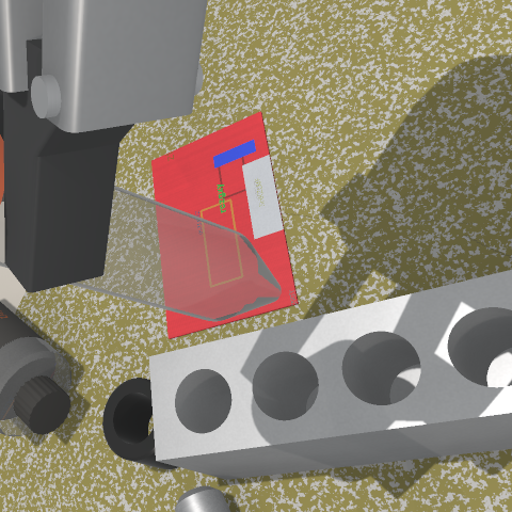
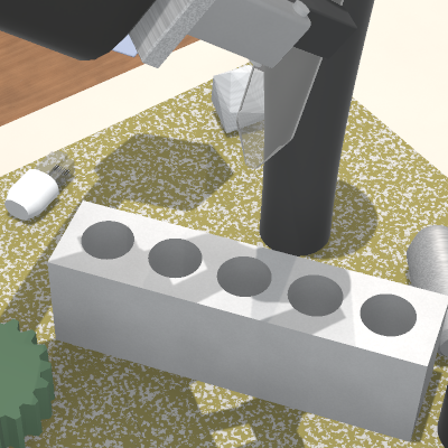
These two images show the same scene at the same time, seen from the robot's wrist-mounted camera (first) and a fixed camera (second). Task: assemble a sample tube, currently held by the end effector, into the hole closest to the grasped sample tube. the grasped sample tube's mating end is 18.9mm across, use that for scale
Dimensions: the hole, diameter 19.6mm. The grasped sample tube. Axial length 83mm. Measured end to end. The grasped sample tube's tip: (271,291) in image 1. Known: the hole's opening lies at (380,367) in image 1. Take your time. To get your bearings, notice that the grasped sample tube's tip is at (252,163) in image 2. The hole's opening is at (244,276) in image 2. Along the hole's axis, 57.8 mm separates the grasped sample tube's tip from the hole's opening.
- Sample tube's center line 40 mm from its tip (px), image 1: (135,248)
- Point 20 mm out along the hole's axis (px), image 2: (246,237)
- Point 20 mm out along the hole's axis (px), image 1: (350,348)
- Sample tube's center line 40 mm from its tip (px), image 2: (284,69)
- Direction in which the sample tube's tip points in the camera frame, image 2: [-0.18, 0.60, 0.78]

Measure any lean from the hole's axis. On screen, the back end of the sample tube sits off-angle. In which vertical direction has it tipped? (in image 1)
Down

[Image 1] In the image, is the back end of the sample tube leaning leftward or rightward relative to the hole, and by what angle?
Leftward, 11°

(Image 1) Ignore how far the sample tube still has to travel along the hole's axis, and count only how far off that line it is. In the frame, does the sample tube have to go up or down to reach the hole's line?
It has to go down in the frame.
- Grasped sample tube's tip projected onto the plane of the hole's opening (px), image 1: (371,357)
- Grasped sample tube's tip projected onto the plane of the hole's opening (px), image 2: (245,283)

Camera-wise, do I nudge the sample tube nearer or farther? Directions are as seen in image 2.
farther
